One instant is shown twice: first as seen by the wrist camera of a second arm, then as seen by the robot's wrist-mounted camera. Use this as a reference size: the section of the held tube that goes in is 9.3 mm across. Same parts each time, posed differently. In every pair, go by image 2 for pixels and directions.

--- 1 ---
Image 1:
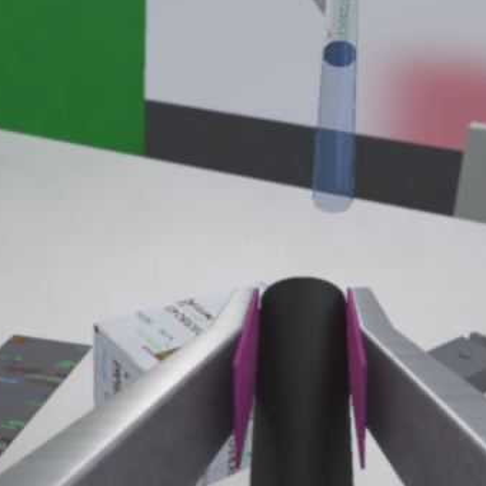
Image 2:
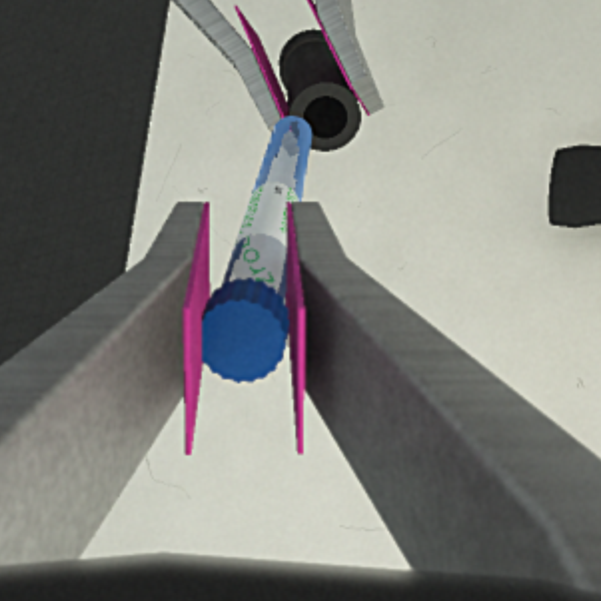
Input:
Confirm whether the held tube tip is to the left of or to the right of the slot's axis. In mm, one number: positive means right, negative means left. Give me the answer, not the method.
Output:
-8.6
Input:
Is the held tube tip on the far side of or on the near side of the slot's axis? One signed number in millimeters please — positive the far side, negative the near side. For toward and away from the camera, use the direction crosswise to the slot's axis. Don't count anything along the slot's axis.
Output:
-4.5
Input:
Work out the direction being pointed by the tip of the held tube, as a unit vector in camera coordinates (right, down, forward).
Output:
[0.09, -0.22, 0.97]

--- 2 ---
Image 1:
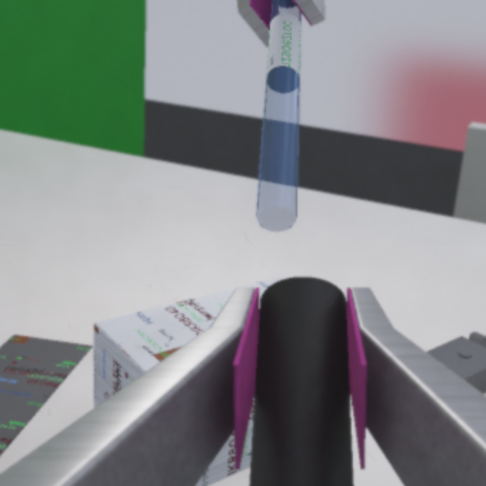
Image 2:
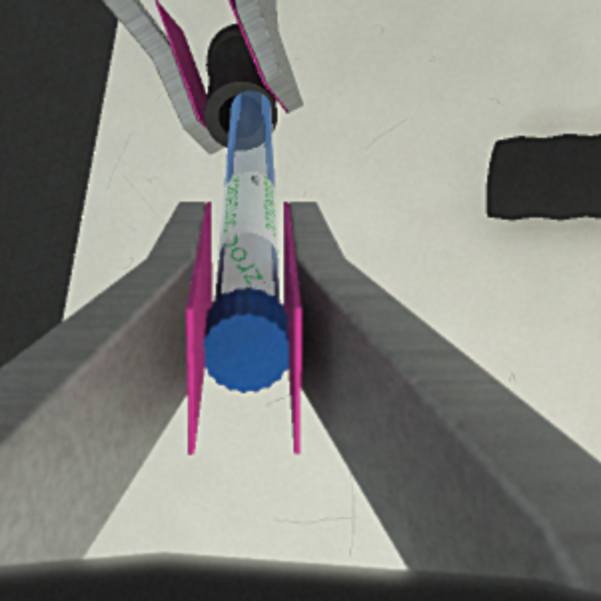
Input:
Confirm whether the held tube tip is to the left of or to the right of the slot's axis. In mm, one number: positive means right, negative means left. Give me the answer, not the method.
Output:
2.4
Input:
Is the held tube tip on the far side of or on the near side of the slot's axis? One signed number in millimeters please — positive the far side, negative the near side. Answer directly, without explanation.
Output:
-8.2
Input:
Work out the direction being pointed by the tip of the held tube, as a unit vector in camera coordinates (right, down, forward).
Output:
[-0.01, -0.30, 0.95]

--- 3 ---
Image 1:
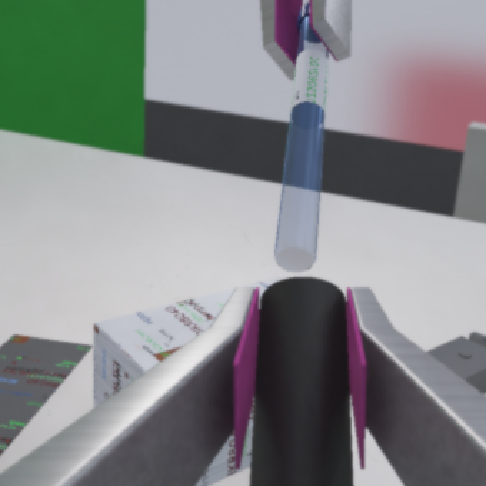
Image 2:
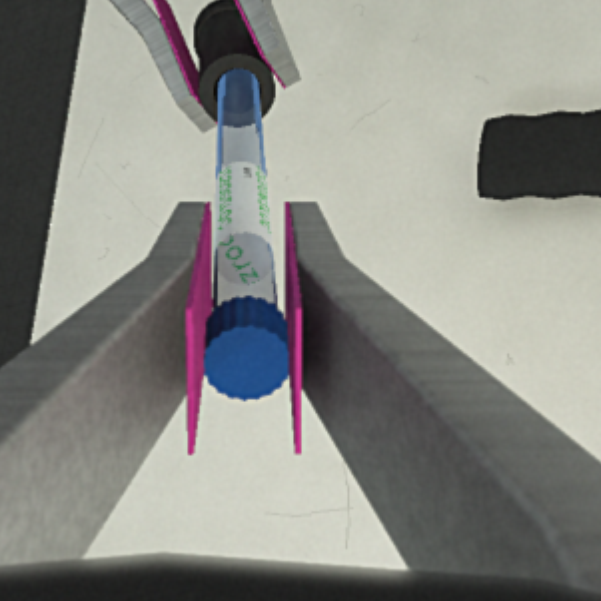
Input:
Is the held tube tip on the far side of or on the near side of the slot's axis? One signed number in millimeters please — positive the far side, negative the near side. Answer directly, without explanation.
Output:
-3.9
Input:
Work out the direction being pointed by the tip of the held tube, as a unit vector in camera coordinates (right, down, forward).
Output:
[-0.04, -0.36, 0.93]
